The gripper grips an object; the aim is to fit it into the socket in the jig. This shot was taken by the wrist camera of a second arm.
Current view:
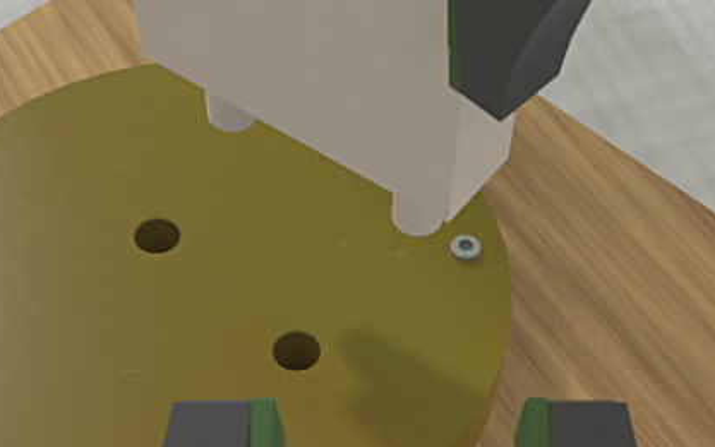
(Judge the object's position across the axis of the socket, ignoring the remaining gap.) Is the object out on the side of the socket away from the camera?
Yes
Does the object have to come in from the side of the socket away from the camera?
Yes
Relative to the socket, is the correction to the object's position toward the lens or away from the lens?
Toward the lens
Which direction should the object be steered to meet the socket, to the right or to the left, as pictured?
It should be steered to the left.
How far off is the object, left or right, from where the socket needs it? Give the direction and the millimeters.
18.0 mm right
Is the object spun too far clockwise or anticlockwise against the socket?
anticlockwise
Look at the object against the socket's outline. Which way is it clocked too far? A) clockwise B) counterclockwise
B
